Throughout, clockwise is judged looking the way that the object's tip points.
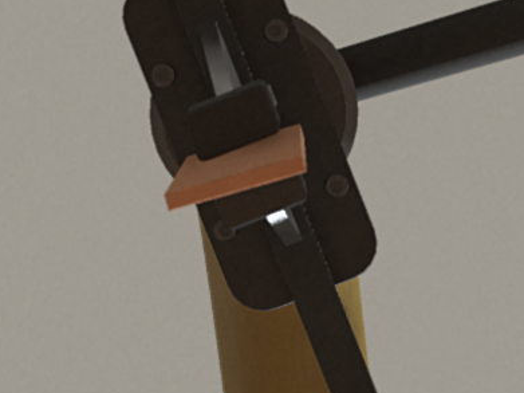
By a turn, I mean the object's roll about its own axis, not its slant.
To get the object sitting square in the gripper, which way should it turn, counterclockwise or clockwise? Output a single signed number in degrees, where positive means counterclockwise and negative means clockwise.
-5
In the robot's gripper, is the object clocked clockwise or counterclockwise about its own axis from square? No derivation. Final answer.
counterclockwise
